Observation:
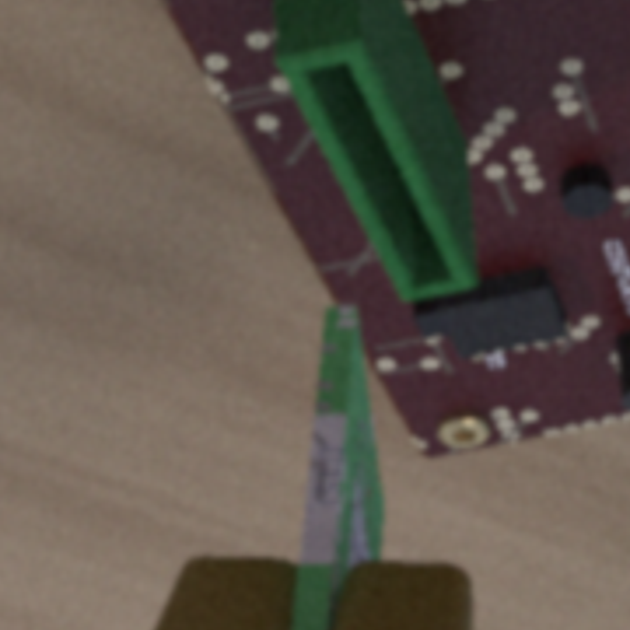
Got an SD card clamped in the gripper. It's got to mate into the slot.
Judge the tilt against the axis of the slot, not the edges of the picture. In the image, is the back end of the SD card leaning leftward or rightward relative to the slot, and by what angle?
Leftward, 6°
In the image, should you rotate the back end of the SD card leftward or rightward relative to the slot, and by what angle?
Rightward, 6°
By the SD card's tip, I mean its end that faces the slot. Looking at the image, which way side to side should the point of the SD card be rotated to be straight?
Left
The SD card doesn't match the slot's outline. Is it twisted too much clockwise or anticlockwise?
clockwise
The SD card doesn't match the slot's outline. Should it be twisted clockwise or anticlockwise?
anticlockwise
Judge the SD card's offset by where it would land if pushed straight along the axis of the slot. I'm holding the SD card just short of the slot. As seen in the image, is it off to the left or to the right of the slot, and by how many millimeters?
To the left, 2.6 mm
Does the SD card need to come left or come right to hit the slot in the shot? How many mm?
Right, 2.6 mm
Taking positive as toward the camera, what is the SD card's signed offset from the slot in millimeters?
-12.6 mm
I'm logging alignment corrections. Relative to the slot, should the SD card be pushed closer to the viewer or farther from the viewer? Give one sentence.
It should be pushed closer to the viewer.
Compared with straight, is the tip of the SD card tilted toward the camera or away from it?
The tip is tilted 3° away from the camera.
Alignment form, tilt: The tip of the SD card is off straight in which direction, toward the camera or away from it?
The tip is off straight by 3° away from the camera.
